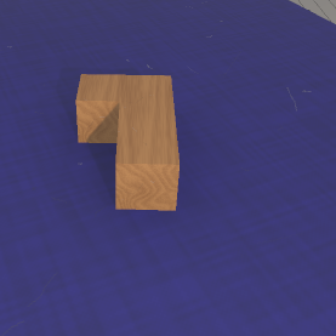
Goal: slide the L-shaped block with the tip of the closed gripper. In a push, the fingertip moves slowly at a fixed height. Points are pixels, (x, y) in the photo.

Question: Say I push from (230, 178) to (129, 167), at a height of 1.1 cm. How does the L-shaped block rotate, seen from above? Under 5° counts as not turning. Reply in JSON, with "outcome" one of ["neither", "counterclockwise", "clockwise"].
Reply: {"outcome": "clockwise"}
